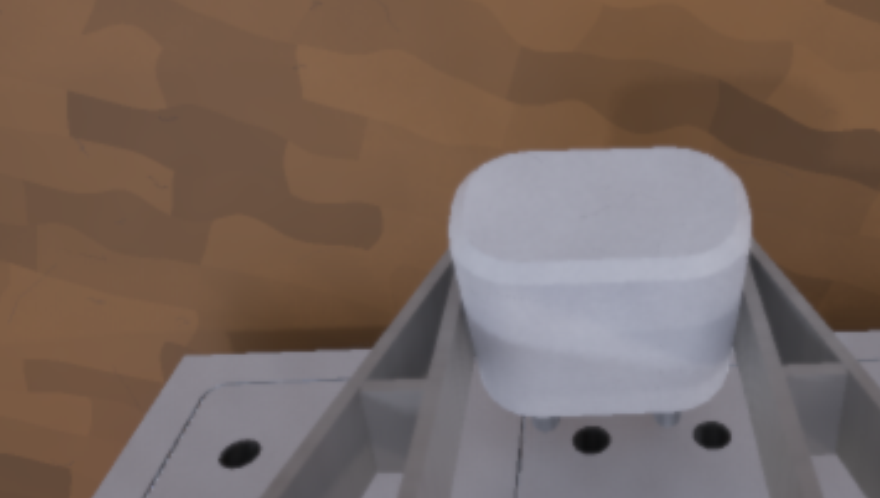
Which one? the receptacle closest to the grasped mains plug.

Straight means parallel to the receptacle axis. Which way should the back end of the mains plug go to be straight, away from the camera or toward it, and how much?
Away from the camera, 17 degrees.
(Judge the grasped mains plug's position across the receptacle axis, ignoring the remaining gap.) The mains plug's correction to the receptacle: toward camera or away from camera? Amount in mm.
Toward camera, 1.4 mm.
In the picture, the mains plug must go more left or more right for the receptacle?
More right
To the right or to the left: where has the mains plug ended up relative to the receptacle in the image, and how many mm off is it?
To the left, 7.1 mm
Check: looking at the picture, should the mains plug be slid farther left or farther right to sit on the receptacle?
Farther right
